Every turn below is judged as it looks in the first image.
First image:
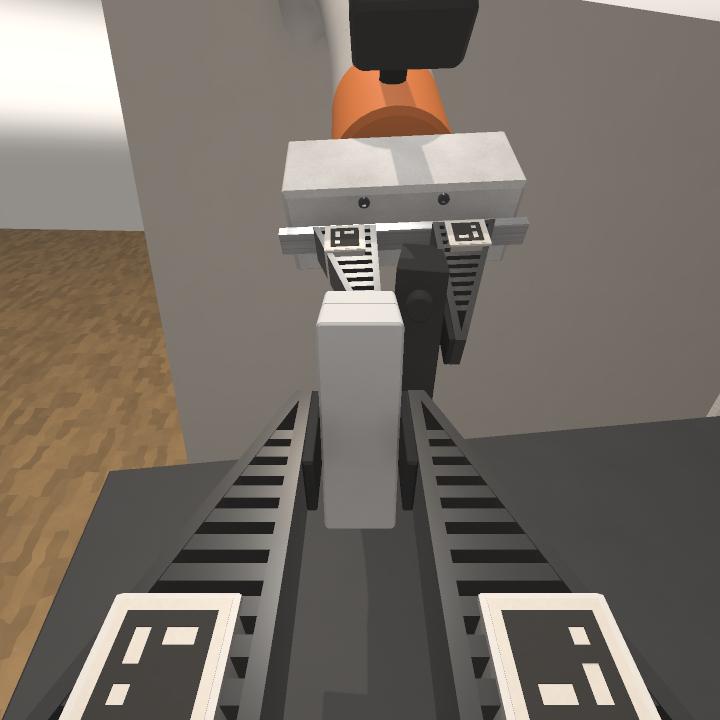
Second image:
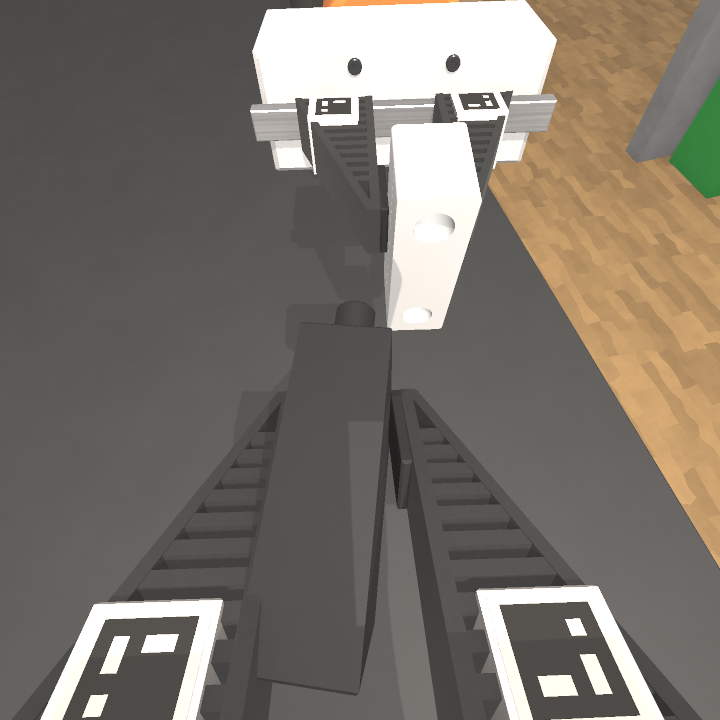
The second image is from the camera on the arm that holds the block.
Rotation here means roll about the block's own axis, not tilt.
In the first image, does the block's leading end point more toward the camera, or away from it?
Toward

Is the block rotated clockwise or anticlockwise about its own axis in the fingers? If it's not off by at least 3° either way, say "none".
Clockwise
